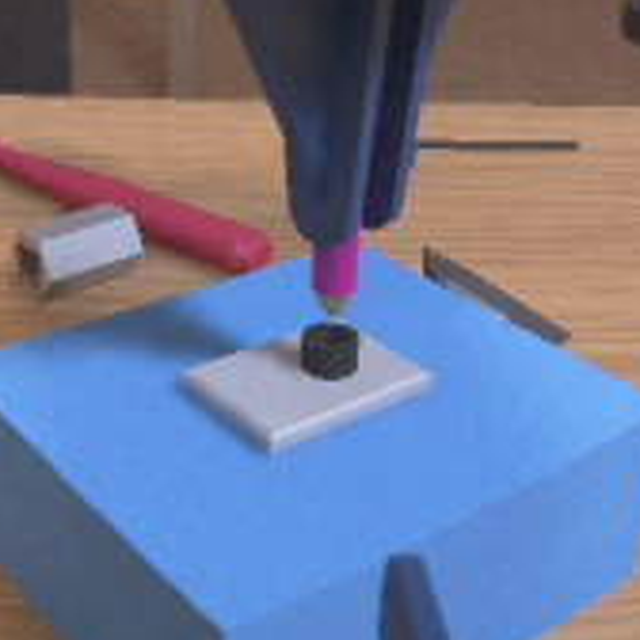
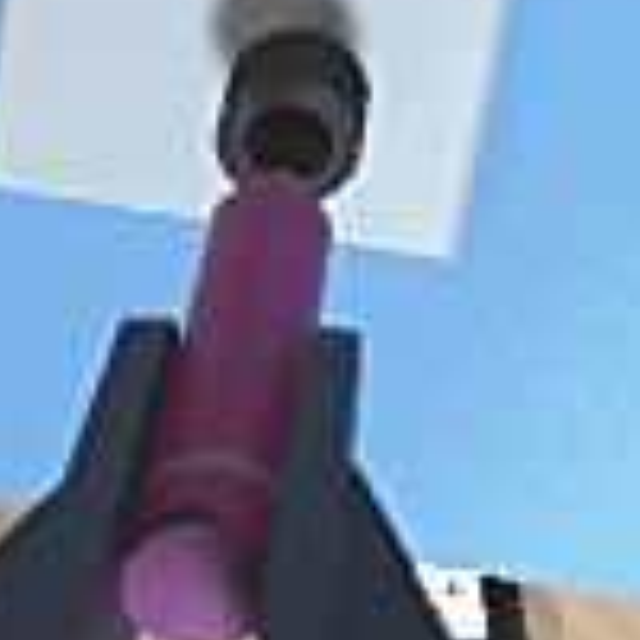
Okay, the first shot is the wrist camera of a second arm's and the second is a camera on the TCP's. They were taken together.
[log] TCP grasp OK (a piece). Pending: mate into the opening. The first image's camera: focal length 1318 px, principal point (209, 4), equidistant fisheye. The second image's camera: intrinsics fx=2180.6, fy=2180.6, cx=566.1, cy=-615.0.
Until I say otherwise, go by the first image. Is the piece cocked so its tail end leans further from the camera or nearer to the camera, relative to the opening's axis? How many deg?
0 deg
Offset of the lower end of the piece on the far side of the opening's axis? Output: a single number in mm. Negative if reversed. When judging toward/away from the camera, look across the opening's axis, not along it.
0.0
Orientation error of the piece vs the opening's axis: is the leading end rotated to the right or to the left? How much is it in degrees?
0 deg
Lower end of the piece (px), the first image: (332, 312)
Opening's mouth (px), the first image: (330, 335)
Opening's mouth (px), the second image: (288, 143)
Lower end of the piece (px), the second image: (279, 186)
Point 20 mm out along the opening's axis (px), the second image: (245, 361)
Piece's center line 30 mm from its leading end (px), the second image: (203, 568)
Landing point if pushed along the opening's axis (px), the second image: (288, 144)
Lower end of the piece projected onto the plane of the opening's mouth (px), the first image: (330, 335)
